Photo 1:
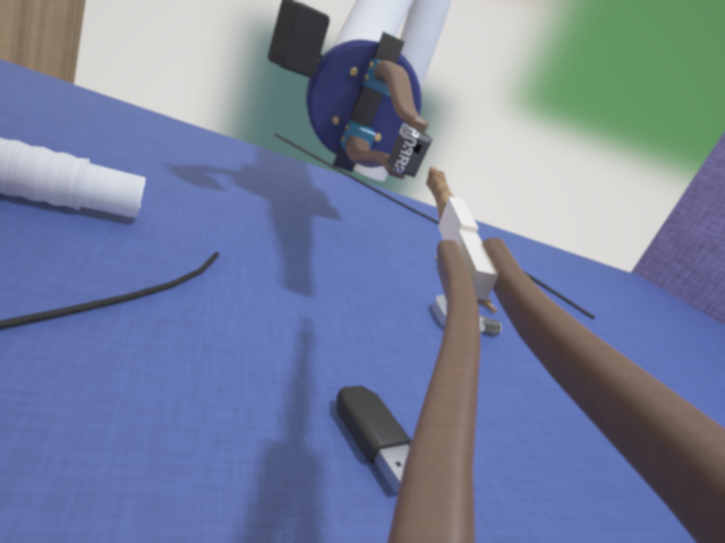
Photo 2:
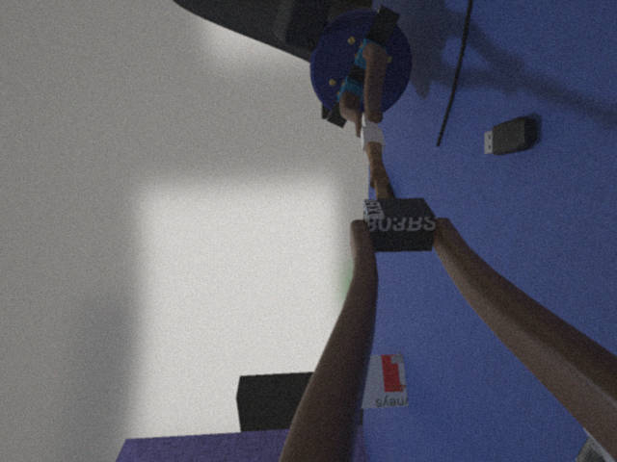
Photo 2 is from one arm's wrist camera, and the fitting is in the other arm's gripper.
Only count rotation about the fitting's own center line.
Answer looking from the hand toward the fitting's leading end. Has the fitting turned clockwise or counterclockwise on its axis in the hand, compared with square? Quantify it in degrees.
17° clockwise

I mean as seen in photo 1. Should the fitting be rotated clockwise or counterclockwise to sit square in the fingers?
Counterclockwise

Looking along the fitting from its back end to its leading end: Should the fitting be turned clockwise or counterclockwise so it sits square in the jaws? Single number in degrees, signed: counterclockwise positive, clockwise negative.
17

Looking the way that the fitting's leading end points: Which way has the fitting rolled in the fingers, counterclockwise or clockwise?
Clockwise
